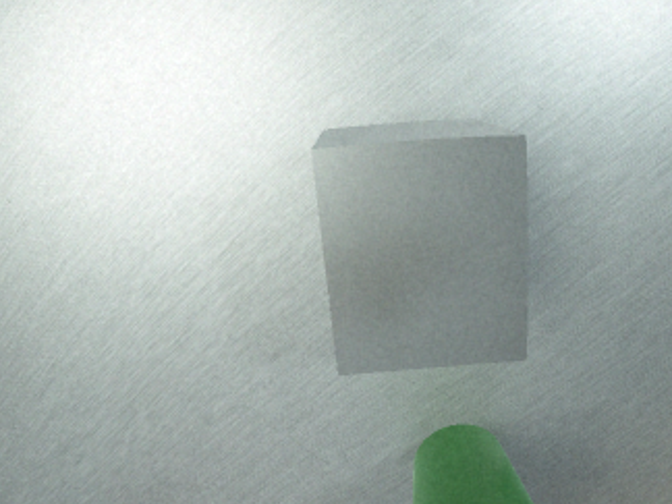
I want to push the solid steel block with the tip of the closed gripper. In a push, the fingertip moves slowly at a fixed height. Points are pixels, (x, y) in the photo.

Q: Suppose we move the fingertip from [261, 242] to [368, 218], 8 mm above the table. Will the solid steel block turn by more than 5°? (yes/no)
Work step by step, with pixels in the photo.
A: In the photo, it goes mostly right.
The center of mass is at [415, 228]. Projected to the push's height, it's at [407, 210].
The push's line passes through the center of mass.
Pushing right, through the center of mass, slides it with almost no turn.
Answer: no
